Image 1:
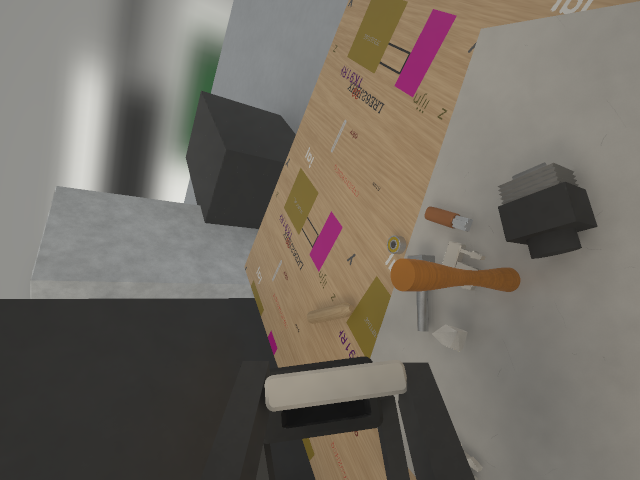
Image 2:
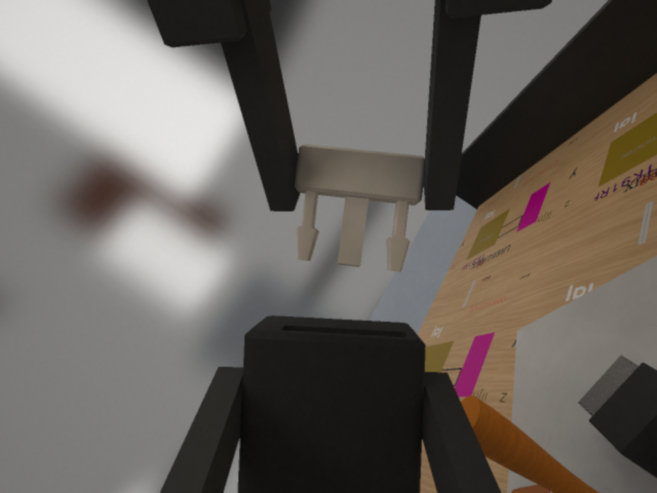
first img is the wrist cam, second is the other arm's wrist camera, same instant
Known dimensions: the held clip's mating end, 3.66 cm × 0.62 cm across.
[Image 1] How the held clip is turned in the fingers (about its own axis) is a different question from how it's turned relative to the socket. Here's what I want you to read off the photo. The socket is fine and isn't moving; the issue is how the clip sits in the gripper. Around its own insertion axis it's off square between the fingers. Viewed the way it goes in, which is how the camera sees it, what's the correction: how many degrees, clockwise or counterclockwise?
8 degrees clockwise
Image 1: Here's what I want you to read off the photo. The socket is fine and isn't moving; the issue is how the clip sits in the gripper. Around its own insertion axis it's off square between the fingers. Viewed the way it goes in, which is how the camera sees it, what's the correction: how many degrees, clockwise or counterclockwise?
8 degrees clockwise
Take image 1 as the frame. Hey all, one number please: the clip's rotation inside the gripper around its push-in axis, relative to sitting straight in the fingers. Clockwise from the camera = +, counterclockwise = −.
-8°
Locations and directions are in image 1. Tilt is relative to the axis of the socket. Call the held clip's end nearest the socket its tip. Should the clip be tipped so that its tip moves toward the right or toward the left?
Its tip should move toward the right.
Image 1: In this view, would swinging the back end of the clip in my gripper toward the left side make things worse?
No
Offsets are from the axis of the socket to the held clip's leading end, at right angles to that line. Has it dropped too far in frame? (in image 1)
No
